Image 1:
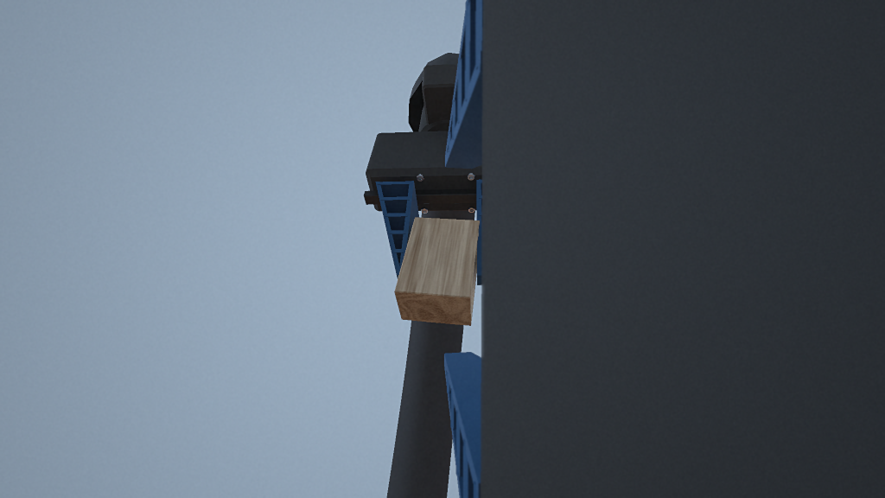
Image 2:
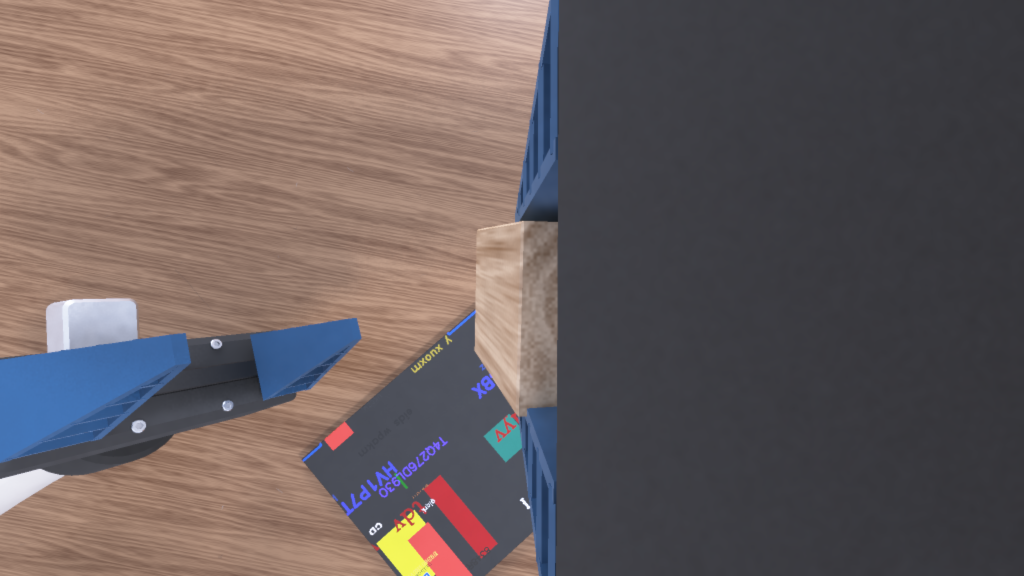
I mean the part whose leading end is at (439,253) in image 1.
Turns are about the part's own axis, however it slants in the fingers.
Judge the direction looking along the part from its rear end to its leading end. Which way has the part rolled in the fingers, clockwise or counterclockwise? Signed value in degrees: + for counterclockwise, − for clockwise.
5
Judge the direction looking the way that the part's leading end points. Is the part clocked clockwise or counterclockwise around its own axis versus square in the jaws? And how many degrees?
Counterclockwise, 5°
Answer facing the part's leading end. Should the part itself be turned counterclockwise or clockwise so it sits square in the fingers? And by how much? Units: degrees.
Counterclockwise, 5°
